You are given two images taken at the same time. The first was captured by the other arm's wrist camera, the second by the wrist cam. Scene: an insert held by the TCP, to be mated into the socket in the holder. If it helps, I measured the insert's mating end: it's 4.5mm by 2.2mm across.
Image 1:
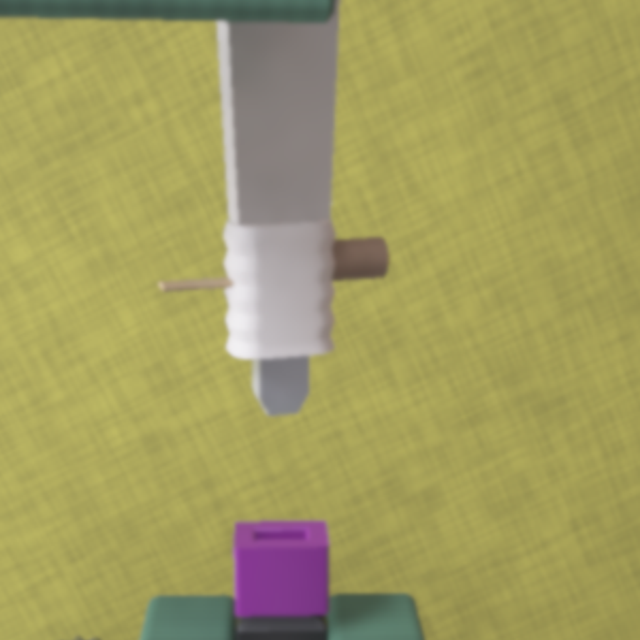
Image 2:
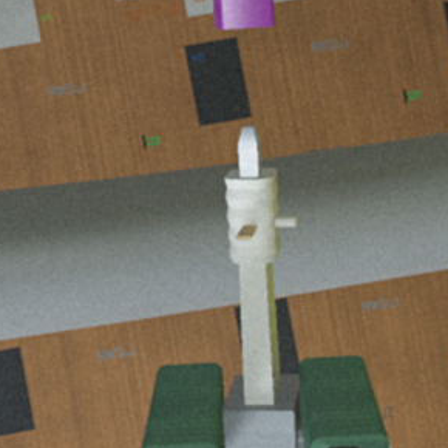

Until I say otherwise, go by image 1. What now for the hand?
Twist the insert 14 degrees clockwise, as seen from its tail end. Then slide it straight in.
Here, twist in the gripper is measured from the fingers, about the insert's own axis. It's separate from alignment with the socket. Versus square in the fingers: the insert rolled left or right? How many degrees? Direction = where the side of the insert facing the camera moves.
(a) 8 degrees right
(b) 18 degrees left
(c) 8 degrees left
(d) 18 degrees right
a
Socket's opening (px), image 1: (281, 533)
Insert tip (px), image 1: (281, 412)
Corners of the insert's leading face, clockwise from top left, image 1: (265, 411), (293, 409), (297, 413), (268, 416)
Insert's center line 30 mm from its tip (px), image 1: (277, 46)
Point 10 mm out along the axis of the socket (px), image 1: (280, 430)
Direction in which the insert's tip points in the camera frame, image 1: [0.01, 0.90, 0.43]
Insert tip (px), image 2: (248, 126)
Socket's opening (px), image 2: (243, 27)
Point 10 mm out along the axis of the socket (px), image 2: (248, 113)
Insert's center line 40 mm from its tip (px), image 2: (264, 417)
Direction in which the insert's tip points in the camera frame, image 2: [-0.05, -0.92, -0.38]
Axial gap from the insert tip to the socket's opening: 11.6 mm
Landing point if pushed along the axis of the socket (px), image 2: (243, 27)
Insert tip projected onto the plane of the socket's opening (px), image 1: (282, 533)
